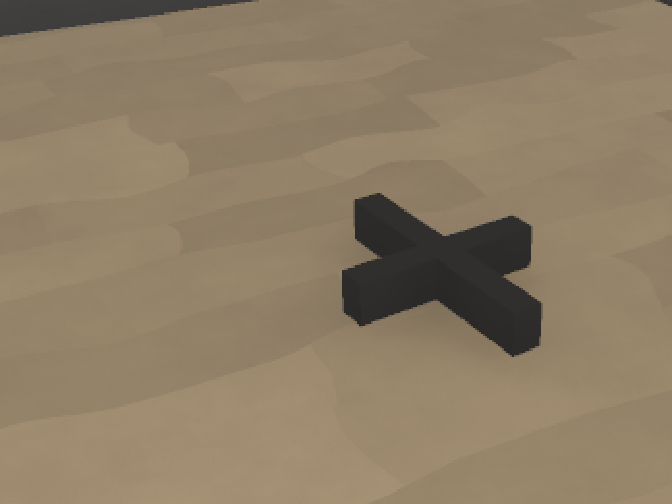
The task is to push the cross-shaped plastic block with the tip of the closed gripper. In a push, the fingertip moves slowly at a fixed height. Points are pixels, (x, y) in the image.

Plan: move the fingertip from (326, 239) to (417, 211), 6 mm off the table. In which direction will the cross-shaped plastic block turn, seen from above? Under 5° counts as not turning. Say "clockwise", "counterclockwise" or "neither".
clockwise
